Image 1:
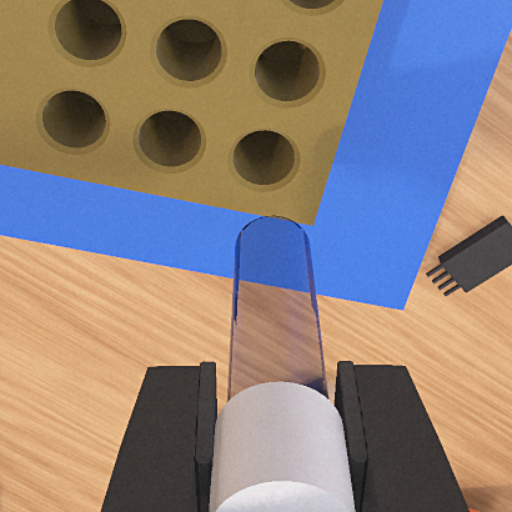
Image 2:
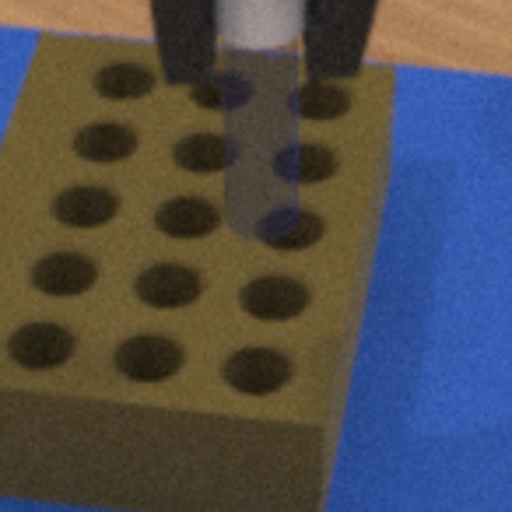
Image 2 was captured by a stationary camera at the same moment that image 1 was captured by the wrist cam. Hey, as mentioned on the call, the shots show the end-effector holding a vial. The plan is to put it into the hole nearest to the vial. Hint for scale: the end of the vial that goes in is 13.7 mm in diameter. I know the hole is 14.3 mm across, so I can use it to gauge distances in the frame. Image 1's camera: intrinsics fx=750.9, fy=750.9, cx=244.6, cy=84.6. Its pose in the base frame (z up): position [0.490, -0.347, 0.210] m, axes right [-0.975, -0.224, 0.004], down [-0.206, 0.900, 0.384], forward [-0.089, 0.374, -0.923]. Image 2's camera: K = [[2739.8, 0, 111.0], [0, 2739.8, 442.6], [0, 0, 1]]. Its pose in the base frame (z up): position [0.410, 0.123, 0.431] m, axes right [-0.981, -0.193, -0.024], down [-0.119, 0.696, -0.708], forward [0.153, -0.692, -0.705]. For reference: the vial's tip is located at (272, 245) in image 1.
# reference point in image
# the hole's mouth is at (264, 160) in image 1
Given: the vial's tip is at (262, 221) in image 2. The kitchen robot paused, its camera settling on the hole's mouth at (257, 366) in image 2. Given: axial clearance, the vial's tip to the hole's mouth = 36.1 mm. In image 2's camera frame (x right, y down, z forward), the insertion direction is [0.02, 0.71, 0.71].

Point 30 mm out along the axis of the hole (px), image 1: (268, 235)
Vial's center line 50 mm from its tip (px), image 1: (280, 469)
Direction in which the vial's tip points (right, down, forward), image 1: [0.02, -0.34, 0.94]
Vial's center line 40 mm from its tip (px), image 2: (260, 43)
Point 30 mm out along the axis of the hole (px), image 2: (259, 251)
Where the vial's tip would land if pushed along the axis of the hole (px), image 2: (259, 360)
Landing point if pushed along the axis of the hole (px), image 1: (266, 153)
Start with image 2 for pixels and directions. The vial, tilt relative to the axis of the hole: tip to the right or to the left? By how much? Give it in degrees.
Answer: Right, 1.3°
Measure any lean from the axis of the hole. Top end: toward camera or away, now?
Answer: away
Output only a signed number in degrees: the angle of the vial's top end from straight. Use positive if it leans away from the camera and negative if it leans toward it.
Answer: 2.8
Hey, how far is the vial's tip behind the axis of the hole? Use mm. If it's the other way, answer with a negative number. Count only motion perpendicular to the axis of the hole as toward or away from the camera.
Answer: 1.8
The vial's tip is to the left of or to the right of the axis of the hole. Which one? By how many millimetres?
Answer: Right, 0.4 mm
